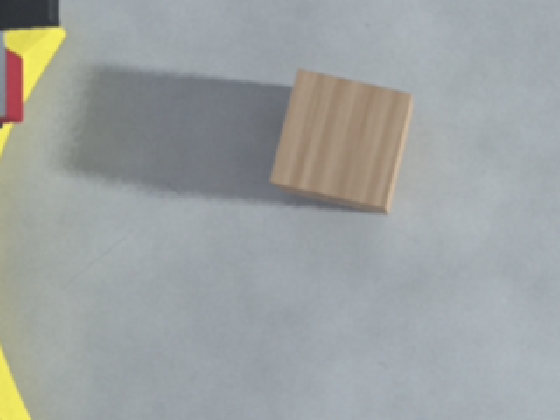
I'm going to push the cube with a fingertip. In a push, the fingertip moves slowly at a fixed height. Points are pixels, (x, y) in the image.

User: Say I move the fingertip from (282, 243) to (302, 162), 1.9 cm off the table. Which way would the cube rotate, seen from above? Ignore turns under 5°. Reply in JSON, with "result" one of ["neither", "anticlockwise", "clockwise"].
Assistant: {"result": "clockwise"}
